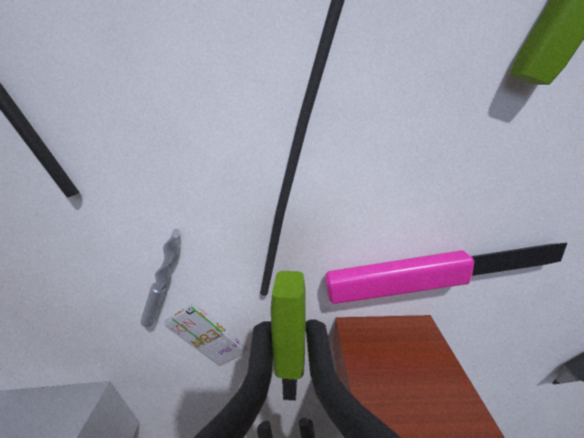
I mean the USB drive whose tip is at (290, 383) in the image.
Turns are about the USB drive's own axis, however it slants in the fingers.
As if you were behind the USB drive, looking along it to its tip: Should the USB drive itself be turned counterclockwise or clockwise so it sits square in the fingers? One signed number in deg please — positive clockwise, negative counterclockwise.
-7
